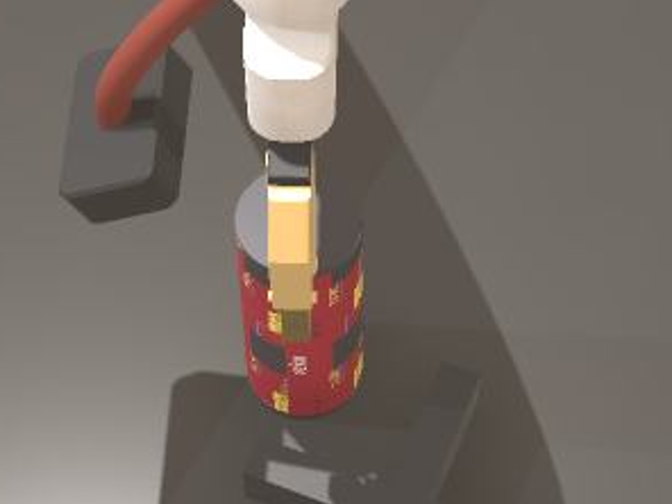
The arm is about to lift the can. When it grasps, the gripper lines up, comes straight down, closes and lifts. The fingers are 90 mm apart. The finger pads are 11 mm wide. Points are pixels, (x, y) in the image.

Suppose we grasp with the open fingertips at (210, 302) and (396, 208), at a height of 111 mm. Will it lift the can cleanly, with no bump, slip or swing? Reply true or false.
true
